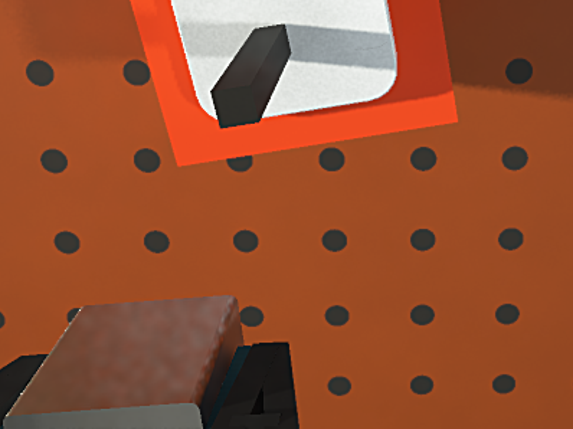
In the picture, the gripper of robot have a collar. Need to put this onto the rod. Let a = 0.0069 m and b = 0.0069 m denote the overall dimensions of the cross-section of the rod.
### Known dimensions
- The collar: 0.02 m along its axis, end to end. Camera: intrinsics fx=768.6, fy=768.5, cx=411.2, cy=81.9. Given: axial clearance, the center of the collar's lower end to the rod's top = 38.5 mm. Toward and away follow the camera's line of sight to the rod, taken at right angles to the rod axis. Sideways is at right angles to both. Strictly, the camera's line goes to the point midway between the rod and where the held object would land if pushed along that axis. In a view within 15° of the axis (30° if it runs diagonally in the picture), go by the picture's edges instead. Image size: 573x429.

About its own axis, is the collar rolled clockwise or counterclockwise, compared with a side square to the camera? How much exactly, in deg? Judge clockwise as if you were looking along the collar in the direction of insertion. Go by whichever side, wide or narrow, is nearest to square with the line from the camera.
29° counterclockwise
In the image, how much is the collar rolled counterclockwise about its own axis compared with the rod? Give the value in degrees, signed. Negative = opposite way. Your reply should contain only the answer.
-5
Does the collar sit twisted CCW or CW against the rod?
It sits twisted 5° CW.
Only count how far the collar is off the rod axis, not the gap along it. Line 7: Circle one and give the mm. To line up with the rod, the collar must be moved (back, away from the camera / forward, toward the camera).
Forward, toward the camera, 20 mm
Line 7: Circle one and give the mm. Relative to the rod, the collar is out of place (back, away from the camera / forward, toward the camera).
Back, away from the camera, 20 mm
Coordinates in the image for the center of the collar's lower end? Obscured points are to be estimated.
(170, 366)
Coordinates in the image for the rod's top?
(234, 107)
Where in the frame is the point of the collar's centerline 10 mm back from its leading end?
(147, 420)
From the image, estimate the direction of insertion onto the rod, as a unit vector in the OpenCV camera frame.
[-0.02, -0.32, 0.95]
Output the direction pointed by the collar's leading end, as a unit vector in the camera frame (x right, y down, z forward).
[-0.02, -0.28, 0.96]
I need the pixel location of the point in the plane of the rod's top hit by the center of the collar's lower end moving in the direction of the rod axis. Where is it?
(230, 221)
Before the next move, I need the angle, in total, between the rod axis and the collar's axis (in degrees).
2
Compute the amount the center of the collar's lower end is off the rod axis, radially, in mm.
22
